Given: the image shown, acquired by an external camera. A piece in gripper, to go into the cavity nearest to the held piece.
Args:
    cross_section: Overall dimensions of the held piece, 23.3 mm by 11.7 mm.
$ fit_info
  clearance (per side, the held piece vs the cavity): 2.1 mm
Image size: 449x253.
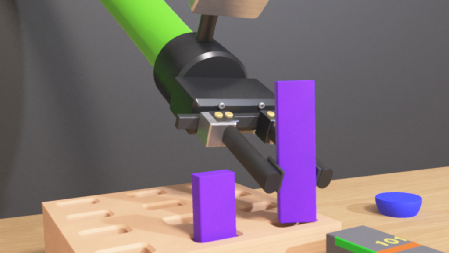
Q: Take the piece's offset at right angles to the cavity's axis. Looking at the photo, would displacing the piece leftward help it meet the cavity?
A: Yes
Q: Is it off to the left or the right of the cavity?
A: right
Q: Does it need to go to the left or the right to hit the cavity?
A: left
